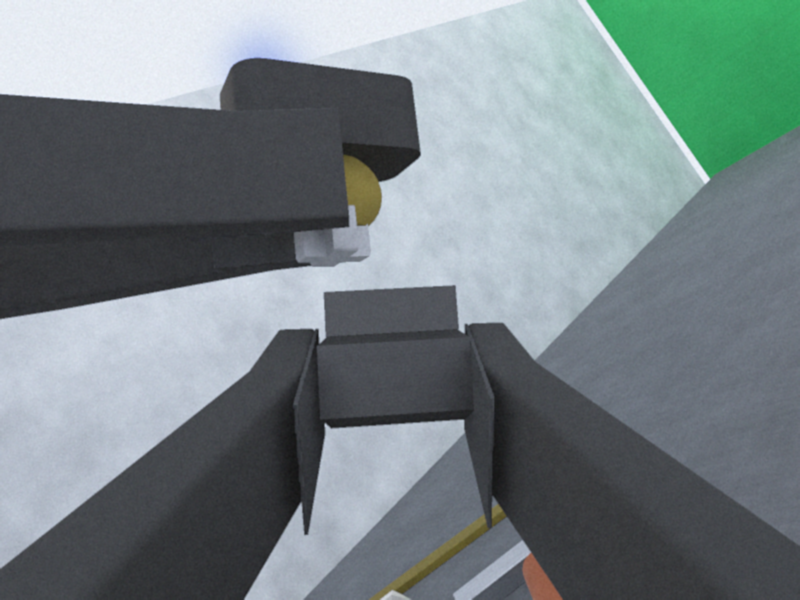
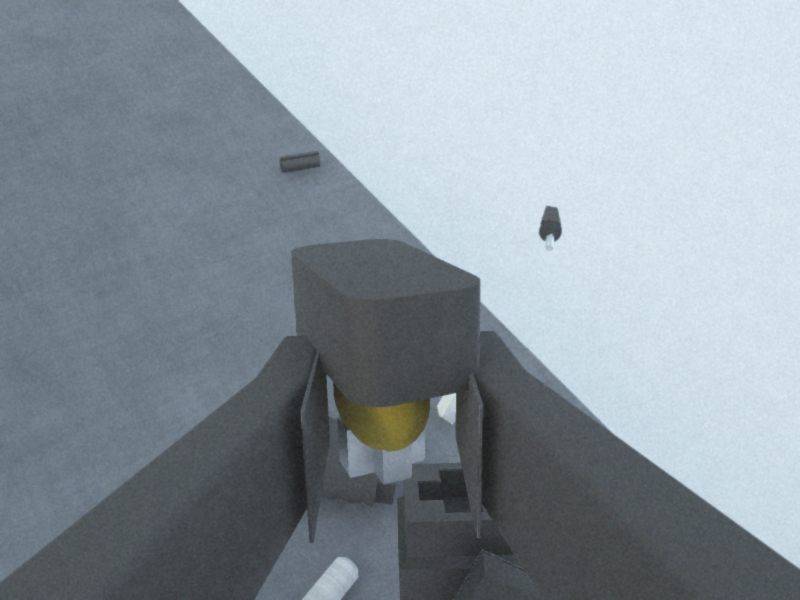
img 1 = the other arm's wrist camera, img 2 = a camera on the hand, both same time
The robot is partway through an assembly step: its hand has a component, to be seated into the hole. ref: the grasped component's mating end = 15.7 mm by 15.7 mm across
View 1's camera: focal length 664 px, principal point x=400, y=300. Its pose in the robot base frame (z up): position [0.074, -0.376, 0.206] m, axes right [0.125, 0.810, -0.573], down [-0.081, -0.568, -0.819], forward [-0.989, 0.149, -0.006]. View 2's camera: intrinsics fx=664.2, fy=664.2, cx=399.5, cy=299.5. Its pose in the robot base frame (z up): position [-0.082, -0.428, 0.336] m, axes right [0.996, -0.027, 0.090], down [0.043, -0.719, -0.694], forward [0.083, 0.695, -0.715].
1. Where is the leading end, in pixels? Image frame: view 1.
x=334, y=259

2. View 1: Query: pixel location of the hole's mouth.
x=386, y=299

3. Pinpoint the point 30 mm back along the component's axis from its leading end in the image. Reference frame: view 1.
x=321, y=132

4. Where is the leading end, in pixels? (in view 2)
x=382, y=462

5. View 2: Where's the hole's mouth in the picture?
x=459, y=489

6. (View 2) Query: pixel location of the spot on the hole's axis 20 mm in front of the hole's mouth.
x=459, y=402

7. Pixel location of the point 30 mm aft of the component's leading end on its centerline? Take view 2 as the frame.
x=378, y=316

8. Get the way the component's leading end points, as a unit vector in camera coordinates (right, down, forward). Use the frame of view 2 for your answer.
[0.02, 0.96, 0.29]

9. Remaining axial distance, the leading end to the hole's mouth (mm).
12.1 mm

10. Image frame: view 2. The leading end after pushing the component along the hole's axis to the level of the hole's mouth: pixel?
x=384, y=517

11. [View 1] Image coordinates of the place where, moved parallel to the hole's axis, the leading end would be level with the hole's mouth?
x=336, y=313

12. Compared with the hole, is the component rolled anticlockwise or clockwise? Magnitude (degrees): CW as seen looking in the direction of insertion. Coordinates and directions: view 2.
anticlockwise, 22 degrees

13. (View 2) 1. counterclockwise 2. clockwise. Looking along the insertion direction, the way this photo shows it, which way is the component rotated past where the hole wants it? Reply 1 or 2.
1

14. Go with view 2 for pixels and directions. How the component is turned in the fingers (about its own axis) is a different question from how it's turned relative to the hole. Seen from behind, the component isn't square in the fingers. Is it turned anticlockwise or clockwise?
anticlockwise

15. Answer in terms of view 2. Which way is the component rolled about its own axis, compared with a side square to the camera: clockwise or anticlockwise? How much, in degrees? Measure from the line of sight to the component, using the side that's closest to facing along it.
anticlockwise, 21 degrees

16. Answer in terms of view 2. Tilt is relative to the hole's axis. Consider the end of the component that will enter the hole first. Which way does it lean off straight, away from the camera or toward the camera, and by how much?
Away from the camera, 3°

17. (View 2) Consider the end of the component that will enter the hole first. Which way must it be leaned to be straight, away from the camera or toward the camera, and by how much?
Toward the camera, 3°

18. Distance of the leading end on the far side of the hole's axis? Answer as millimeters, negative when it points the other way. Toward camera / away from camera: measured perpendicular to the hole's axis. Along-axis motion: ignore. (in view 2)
-10.9

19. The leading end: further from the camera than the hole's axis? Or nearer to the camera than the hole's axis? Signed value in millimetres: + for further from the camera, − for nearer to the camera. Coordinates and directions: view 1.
16.0

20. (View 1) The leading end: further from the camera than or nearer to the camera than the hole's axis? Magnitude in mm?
further, 16.0 mm
